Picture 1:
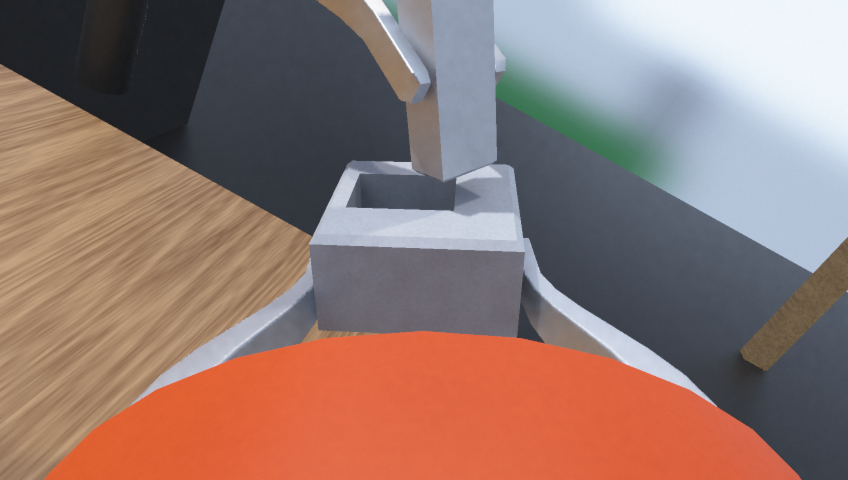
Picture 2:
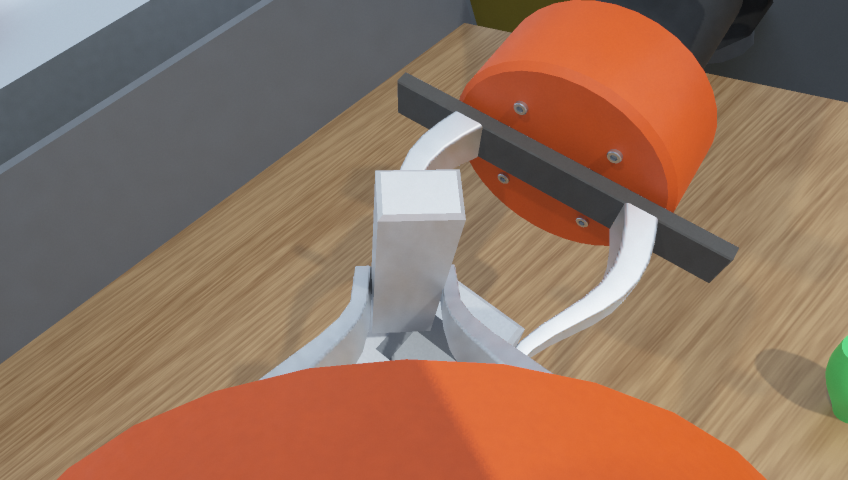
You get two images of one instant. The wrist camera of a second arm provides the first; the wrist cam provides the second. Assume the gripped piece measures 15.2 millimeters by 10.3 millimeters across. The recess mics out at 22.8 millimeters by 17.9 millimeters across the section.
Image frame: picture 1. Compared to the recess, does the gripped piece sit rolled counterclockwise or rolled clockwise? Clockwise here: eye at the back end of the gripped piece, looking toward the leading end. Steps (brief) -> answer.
Across its leading end, its midline runs from (430, 177) to (477, 159)
Matched to the recess, that would run from (423, 169) to (486, 167)
So it's rolled about 43° counterclockwise
So: Counterclockwise
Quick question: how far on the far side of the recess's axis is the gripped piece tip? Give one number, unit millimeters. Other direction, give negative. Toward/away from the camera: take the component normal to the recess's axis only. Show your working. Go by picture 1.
Picture 1: leading end at (454, 168), recess at (403, 191)
Picture 2: leading end at (399, 314), recess at (430, 350)
Let g be the gap along the axis, d the offset away from picture 1's camera, and s the offset to the right in picture 1
s ≈ 11.1 mm
In picture 1 it looks 4.6 mm out along the axis: 0.91 g + 0.42 d - 0.02 s = 4.6
In picture 2 it looks 7.8 mm out along the axis: 0.36 g - 0.84 d + 0.4 s = 7.8
Solving: g = 6.0 mm, d = -1.4 mm
So: -1.4
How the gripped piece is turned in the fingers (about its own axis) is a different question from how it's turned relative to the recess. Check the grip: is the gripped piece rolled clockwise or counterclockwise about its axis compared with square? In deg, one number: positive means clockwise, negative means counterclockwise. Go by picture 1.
-3
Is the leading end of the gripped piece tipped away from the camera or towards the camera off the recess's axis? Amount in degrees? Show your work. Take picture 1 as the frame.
Leading end at (454, 168)
30 mm back along its center line: (446, 21)
If it were straight, that would be at (458, 21)
The difference has a component of 0.9 px away from the camera
At about 0.96 px/mm, that's 0.9 / 0.96 = 0.9 mm
Its back end leans asin(0.9 / 30) = 2° that way, so its leading end points towards the camera
So: Towards, 2°
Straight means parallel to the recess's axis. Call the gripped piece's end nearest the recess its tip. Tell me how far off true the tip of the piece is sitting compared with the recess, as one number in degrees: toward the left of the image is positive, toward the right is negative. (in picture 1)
-4°
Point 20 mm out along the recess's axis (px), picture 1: (402, 102)
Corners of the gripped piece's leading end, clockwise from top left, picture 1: (418, 172), (464, 155), (491, 164), (443, 182)
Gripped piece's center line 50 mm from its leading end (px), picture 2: (414, 225)
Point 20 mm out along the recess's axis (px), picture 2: (434, 320)
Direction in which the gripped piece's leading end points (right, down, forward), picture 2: [-0.09, 0.45, 0.89]
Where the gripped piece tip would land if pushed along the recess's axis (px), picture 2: (399, 323)
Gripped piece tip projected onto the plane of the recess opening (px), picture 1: (454, 193)
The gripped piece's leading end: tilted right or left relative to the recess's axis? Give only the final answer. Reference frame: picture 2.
Left
